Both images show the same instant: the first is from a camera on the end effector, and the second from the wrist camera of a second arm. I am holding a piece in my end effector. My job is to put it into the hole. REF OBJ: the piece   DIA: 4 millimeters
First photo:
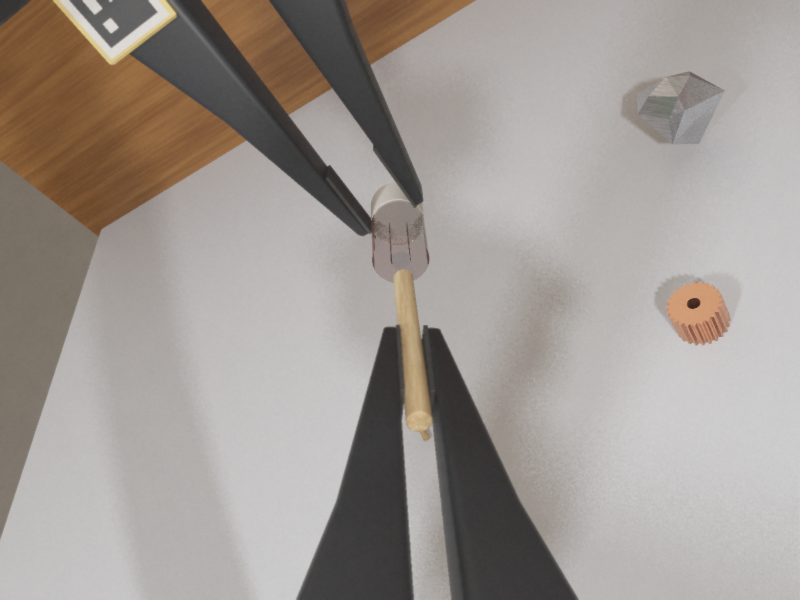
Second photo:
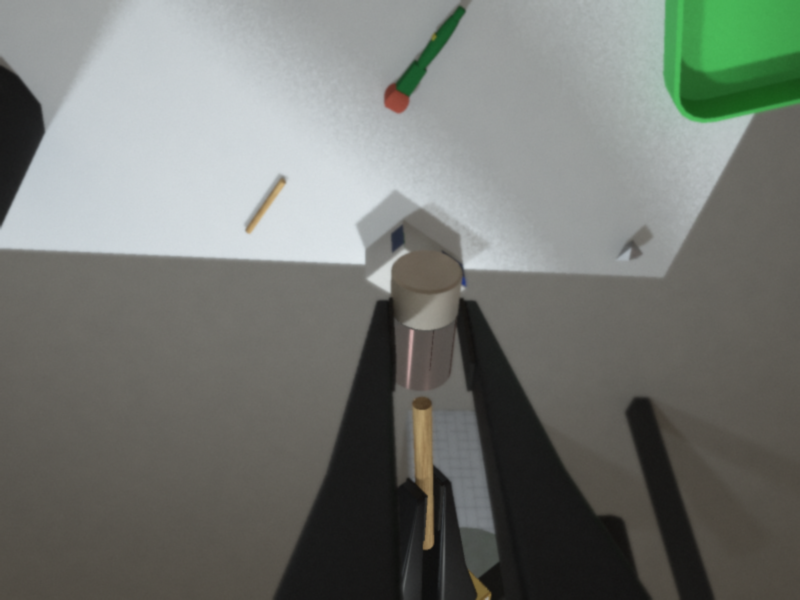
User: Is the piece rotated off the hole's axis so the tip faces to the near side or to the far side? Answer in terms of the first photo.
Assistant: far side
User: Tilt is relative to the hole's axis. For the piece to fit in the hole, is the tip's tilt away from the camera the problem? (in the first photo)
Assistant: Yes
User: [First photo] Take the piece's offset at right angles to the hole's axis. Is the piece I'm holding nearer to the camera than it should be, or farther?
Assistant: It's nearer than it should be.
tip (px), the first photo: (403, 277)
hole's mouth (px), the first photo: (400, 260)
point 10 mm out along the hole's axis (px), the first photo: (402, 287)
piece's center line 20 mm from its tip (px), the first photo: (409, 331)
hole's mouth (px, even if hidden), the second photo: (419, 367)
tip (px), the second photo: (422, 402)
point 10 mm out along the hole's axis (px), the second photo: (416, 402)
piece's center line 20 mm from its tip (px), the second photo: (423, 470)
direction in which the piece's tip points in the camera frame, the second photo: [-0.03, -0.82, -0.58]
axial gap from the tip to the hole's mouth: 9 mm
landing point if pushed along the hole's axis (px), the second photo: (424, 372)
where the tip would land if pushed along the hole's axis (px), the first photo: (401, 254)
